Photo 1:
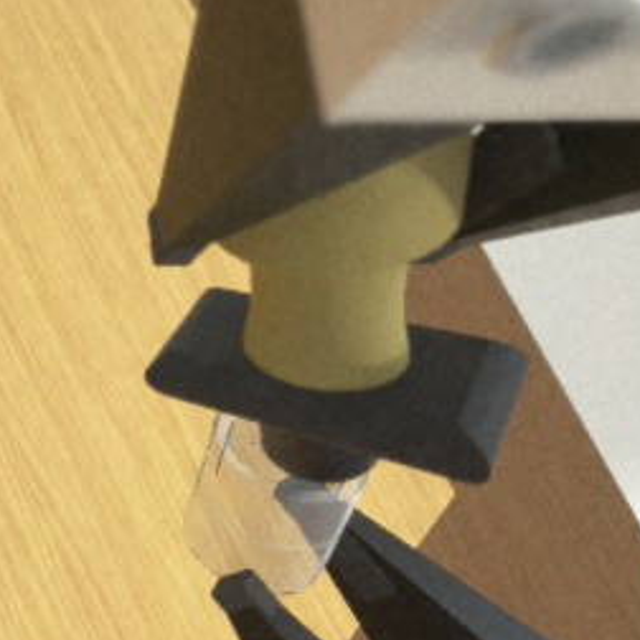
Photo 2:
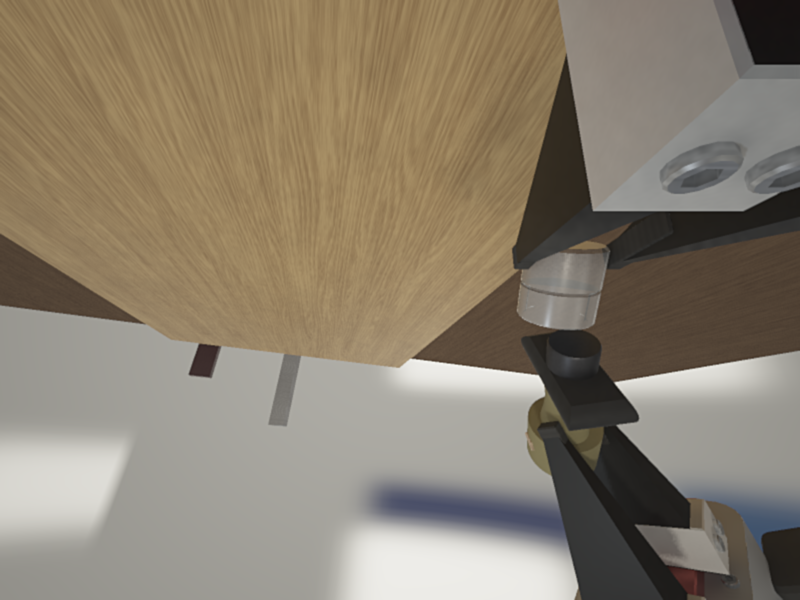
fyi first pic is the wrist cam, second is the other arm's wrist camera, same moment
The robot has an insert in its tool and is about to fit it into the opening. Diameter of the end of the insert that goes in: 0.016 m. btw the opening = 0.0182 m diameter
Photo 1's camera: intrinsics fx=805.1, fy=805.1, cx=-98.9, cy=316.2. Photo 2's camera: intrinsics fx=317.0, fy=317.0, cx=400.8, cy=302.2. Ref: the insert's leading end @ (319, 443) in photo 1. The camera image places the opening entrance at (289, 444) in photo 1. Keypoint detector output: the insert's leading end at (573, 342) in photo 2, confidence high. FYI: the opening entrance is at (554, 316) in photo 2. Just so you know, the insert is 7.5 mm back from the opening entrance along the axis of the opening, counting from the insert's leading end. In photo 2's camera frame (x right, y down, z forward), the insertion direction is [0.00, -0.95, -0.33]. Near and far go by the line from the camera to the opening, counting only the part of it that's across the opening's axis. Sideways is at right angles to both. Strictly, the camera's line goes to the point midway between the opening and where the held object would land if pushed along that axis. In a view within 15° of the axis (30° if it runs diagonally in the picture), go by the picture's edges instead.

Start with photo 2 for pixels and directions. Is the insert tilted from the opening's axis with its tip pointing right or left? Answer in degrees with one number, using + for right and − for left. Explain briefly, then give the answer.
Tip at (573, 342)
30 mm back along its center line: (566, 404)
If it were straight, that would be at (559, 418)
The difference has a component of 5.2 px right
At about 3.14 px/mm, that's 5.2 / 3.14 = 1.7 mm
Its tail end leans asin(1.7 / 30) = 3° that way, so its tip points left
Answer: -3

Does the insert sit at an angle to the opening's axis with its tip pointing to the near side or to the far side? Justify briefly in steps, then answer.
Tip at (573, 342)
30 mm back along its center line: (566, 404)
If it were straight, that would be at (559, 418)
The difference has a component of 12.8 px to the far side
At about 1.55 px/mm, that's 12.8 / 1.55 = 8.3 mm
Its tail end leans asin(8.3 / 30) = 16° that way, so its tip points to the near side
Answer: Near side
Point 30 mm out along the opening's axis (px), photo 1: (352, 288)
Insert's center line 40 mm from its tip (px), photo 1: (326, 209)
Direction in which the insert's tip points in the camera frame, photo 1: [0.28, 0.78, 0.57]
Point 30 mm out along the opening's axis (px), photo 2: (541, 393)
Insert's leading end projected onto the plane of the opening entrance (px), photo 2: (578, 321)
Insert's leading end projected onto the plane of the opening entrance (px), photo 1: (304, 478)
